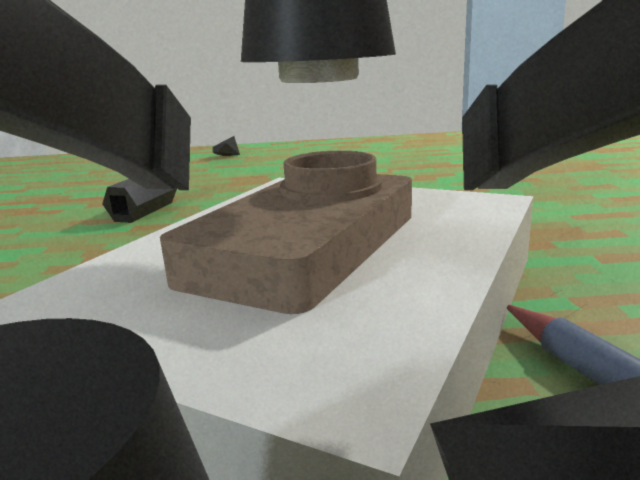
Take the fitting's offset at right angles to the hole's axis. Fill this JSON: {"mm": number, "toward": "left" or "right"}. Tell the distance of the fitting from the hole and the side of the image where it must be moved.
{"mm": 2.6, "toward": "right"}

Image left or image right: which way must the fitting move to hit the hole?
Image right

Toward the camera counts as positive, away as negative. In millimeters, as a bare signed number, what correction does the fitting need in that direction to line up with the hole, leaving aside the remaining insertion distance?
5.3

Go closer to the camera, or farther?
Closer.
